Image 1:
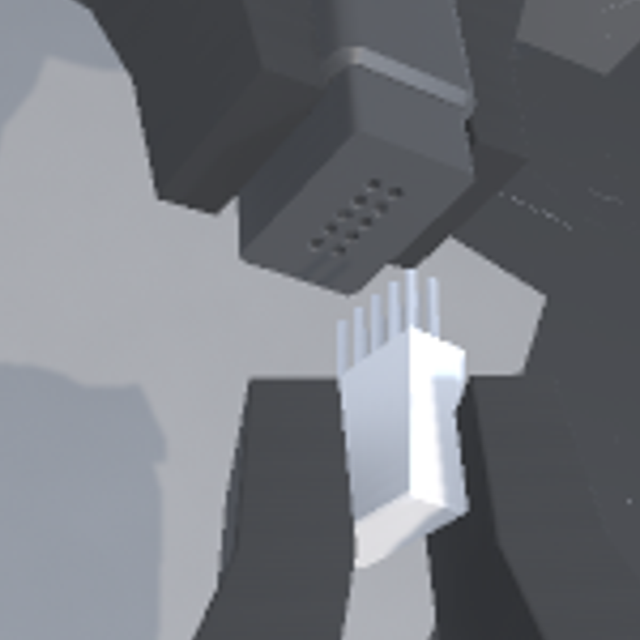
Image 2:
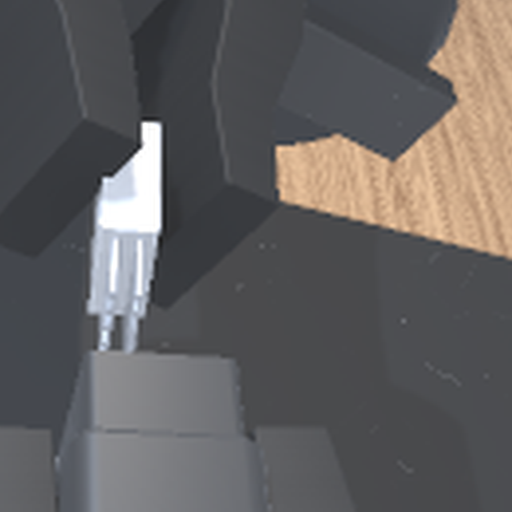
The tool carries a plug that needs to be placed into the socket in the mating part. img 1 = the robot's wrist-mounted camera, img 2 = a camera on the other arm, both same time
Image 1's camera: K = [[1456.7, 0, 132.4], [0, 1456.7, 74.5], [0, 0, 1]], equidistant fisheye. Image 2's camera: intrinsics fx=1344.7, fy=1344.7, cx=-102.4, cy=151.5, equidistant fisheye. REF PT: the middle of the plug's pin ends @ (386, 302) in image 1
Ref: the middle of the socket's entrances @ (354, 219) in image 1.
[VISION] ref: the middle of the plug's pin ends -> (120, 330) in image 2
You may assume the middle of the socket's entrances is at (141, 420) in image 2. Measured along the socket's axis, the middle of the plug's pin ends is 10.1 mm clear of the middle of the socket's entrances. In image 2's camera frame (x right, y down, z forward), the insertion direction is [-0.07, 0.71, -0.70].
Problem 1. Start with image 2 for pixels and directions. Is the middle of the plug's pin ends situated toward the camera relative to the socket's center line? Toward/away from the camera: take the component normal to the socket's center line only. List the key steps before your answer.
Image 2: tip at (120, 330), socket at (141, 420)
Image 1: tip at (386, 302), socket at (354, 219)
Let g be the gap along the axis, d the offset away from image 2's camera, and s the offset to the right in image 2
s ≈ -1.6 mm
In image 2 it looks 9.2 mm out along the axis: 0.83 g - 0.55 d = 9.2
In image 1 it looks 8.1 mm out along the axis: 0.78 g + 0.4 d - 0.48 s = 8.1
Solving: g = 10.1 mm, d = -1.4 mm
Answer: Yes
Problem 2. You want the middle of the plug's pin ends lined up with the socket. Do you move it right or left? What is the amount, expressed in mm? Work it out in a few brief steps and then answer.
Tip at (120, 330), socket at (141, 420)
Gap along the axis ≈ 10.1 mm
Pushed straight in, it lands at (123, 413)
Its miss has a component of 16.9 px left
Scale that way ≈ 10.33 px/mm
Offset = 16.9 / 10.33 = 1.6 mm
Answer: Right, 1.6 mm
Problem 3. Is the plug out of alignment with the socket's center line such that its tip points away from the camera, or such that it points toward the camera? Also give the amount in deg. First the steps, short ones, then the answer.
Tip at (120, 330)
20 mm back along its center line: (126, 192)
If it were straight, that would be at (112, 186)
The difference has a component of 6.8 px away from the camera
At about 6.18 px/mm, that's 6.8 / 6.18 = 1.1 mm
Its back end leans asin(1.1 / 20) = 3° that way, so its tip points toward the camera
Answer: Toward, 3°
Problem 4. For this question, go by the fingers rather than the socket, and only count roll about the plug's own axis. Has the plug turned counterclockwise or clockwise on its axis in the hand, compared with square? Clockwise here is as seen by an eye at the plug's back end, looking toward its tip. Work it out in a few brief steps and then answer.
Across its tip, its midline runs from (103, 328) to (137, 331)
Square in the fingers, that would run from (106, 323) to (134, 336)
So it's rolled about 29° clockwise
Answer: Clockwise
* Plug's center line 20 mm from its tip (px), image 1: (386, 487)
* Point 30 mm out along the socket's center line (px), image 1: (382, 488)
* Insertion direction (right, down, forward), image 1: [0.01, -0.71, 0.71]
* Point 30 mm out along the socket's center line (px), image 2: (128, 194)
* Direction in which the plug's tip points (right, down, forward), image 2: [-0.15, 0.67, -0.73]
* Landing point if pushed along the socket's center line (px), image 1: (376, 219)
